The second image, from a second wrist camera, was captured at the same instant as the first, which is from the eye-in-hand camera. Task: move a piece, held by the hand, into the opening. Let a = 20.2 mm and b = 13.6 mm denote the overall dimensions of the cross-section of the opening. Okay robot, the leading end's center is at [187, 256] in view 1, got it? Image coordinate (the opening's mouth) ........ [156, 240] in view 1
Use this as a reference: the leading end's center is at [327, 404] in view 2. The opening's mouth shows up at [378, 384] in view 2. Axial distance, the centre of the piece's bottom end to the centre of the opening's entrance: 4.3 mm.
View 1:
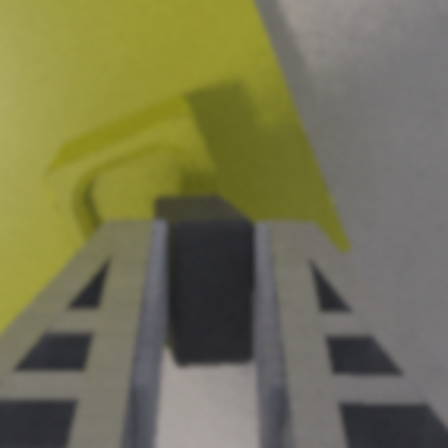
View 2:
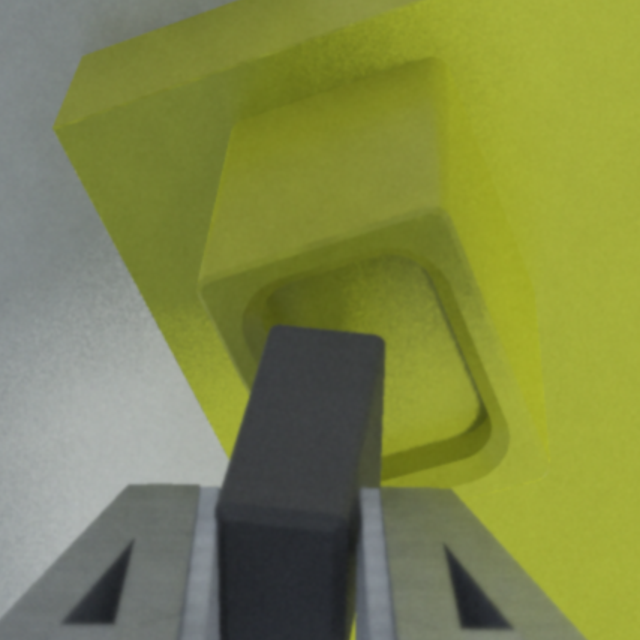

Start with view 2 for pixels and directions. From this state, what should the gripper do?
Tilt the piece's back end 6° right and 3° toward the camera, pivoting on its leading end. Twist it 22° counterclockwise, as seen from its back end. Shift the piece 4 mm right. Then slide it straight in.
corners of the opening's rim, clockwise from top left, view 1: [74, 187], [176, 144], [237, 292], [137, 334]
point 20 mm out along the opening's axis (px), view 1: [158, 282]
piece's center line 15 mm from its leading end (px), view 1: [206, 283]
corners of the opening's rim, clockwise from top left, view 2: [246, 305], [416, 253], [503, 459], [343, 502]
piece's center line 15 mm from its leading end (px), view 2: [293, 542]
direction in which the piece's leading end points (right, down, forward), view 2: [0.16, -0.59, 0.79]
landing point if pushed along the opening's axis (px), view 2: [330, 371]
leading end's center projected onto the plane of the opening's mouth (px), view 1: [186, 248]
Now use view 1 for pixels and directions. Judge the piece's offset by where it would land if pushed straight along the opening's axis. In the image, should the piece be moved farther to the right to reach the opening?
No
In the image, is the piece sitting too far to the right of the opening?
Yes
